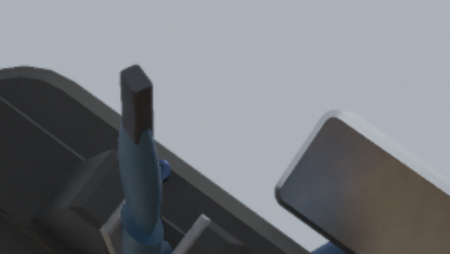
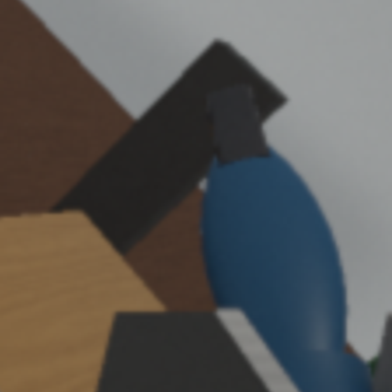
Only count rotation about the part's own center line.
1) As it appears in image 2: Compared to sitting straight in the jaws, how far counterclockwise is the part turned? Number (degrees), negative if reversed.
+22.5
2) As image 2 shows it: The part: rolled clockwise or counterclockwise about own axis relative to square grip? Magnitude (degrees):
counterclockwise, 22.5 degrees
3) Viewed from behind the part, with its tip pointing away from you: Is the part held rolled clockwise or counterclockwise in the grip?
counterclockwise
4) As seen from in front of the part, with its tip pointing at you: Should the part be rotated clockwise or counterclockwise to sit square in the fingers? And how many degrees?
counterclockwise, 22.5 degrees
